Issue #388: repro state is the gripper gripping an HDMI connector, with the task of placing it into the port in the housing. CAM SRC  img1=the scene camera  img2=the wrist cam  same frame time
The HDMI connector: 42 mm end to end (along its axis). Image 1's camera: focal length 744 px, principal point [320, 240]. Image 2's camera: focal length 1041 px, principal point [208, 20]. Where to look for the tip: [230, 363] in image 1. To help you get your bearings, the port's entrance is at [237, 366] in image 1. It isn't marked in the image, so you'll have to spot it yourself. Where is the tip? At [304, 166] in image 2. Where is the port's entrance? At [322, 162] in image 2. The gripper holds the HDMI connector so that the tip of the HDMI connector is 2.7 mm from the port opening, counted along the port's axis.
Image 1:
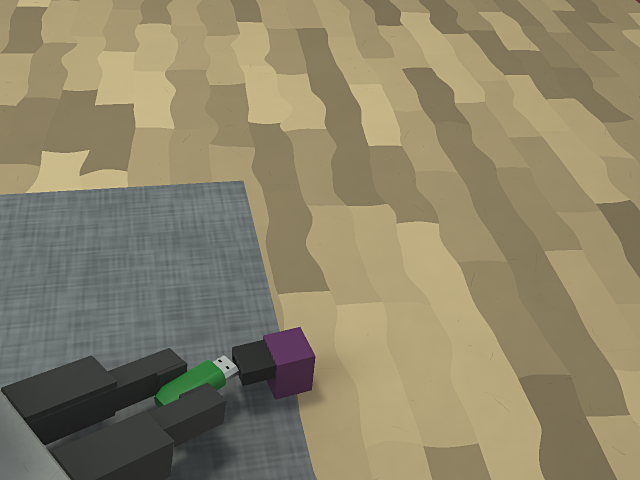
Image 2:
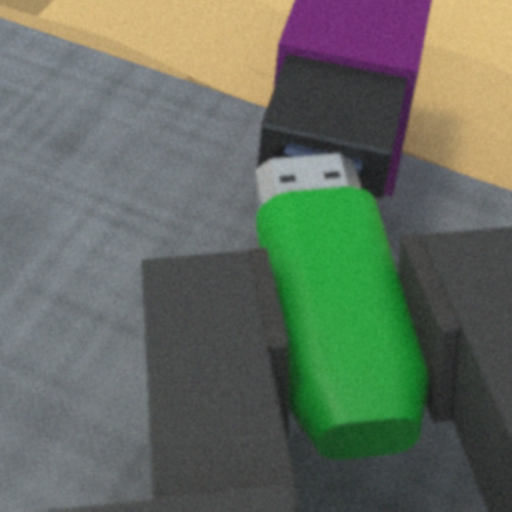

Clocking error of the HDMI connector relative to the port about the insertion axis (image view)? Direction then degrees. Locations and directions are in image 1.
CCW 3.7 deg

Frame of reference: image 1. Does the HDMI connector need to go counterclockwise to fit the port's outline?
No

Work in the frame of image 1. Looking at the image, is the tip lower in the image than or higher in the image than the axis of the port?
higher

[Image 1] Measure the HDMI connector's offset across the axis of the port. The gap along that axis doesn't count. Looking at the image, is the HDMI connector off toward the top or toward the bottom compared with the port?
It's off toward the top of the image.

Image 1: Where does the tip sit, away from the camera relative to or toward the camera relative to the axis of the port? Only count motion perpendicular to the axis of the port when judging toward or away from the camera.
away

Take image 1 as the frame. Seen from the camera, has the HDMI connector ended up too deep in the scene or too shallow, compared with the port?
Too deep

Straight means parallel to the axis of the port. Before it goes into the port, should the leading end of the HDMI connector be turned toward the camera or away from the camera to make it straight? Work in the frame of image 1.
toward

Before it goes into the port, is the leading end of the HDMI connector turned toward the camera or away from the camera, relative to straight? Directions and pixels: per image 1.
away

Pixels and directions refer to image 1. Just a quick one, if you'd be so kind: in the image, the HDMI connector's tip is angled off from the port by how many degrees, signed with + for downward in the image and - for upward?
-16.5°

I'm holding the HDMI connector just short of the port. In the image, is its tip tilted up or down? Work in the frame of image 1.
Up
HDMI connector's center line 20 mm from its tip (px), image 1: [198, 383]
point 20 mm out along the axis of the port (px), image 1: [198, 376]
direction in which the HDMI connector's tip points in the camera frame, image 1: [0.73, -0.40, 0.56]
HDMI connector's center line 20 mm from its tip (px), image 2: [330, 278]
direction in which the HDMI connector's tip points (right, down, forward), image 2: [-0.10, -0.60, 0.80]
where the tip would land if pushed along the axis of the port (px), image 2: [307, 154]
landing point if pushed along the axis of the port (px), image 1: [235, 362]

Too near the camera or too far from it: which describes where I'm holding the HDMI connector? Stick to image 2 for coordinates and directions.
Too near the camera.
